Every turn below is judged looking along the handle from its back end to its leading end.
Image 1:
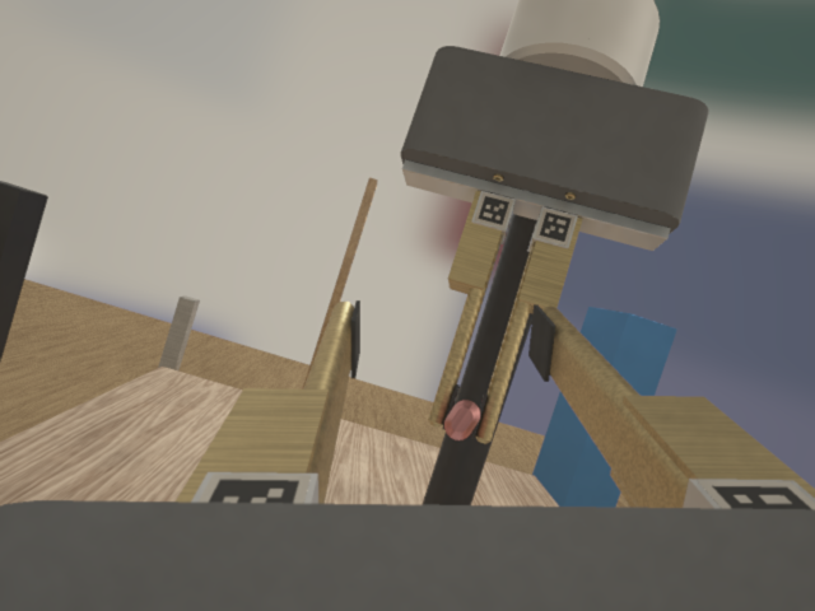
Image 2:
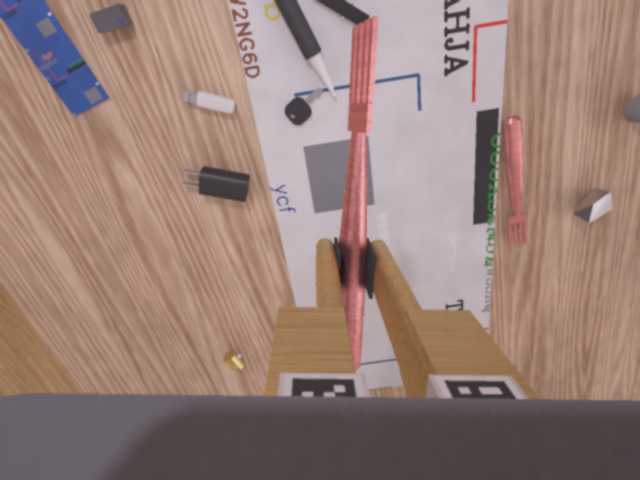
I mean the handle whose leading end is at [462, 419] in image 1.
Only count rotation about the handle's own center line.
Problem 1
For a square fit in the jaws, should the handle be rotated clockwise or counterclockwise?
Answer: Clockwise
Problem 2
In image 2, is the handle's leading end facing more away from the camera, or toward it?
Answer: Away
